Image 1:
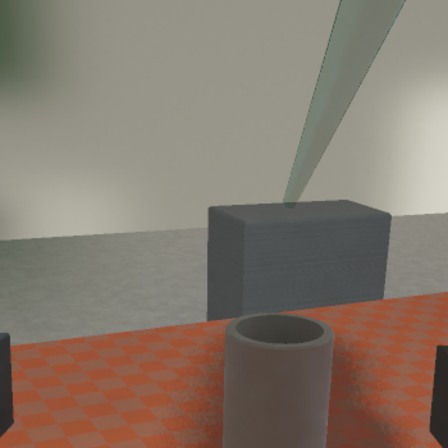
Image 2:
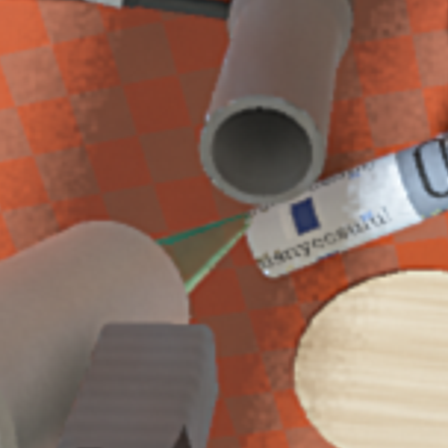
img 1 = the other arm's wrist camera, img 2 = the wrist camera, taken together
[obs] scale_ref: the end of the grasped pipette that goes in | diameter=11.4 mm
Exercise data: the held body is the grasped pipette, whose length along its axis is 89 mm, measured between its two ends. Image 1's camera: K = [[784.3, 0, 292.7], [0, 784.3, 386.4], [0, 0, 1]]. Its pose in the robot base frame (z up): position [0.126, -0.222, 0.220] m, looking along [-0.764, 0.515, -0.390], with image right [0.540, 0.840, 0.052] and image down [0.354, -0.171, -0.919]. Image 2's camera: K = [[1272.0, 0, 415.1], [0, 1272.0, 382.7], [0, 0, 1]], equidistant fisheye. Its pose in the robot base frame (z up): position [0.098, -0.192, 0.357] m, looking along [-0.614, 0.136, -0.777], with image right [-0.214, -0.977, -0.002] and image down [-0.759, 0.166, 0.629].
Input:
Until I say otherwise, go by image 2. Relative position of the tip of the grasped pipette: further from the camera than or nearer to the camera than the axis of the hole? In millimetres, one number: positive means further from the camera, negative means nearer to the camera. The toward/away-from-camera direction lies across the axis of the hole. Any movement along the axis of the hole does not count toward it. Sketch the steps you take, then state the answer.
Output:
Image 2: tip at (244, 221), hole at (261, 152)
Image 1: tip at (288, 205), hole at (279, 328)
Let g be the gap along the axis, d the offset away from image 2's camera, and s the offset to the right in image 2
s ≈ -0.3 mm
In image 2 it looks 10.6 mm out along the axis: 0.49 g + 0.87 d = 10.6
In image 1 it looks 22.2 mm out along the axis: 0.95 g + 0.32 d - 0.03 s = 22.2
Solving: g = 23.8 mm, d = -1.2 mm
Final answer: -1.2
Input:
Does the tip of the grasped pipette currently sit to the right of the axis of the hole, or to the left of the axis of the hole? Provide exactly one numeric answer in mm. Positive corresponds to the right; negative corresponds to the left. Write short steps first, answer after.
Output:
Tip at (244, 221), hole at (261, 152)
Gap along the axis ≈ 23.9 mm
Pushed straight in, it lands at (261, 145)
Its miss has a component of 2.0 px to the left
Scale that way ≈ 6.01 px/mm
Offset = 2.0 / 6.01 = 0.3 mm
Final answer: -0.3
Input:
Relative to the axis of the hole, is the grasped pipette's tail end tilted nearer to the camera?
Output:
Yes
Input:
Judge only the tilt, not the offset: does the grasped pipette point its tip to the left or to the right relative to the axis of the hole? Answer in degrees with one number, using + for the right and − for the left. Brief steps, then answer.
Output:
Tip at (244, 221)
50 mm back along its center line: (98, 312)
If it were straight, that would be at (199, 443)
The difference has a component of 121.9 px to the left
At about 8.52 px/mm, that's 121.9 / 8.52 = 14.3 mm
Its tail end leans asin(14.3 / 50) = 17° that way, so its tip points to the right
Final answer: 17
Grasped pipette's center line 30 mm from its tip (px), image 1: (355, 39)
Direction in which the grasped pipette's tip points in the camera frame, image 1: [-0.36, 0.74, 0.57]
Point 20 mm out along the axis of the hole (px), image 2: (248, 215)
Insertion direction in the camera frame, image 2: [0.00, -0.63, 0.78]
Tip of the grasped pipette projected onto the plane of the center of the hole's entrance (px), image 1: (282, 331)
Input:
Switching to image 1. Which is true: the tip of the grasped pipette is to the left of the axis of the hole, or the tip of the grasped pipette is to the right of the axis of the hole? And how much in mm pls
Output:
Right, 0.5 mm
